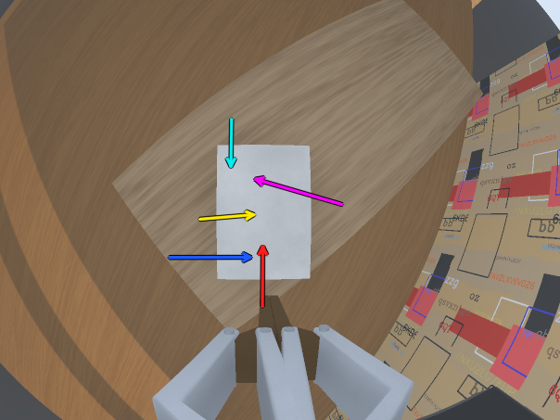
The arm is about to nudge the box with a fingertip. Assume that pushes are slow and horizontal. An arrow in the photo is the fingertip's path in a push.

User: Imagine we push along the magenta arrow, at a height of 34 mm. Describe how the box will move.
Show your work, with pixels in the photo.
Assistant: The push goes from [341, 204] to [255, 179].
In the photo, it goes mostly left.
The center of mass is at [263, 212].
The push's line passes above the center of mass.
Pushing left, above the center of mass, turns it counterclockwise.
Answer: It slides, and turns counterclockwise by about 30° (seen from above).
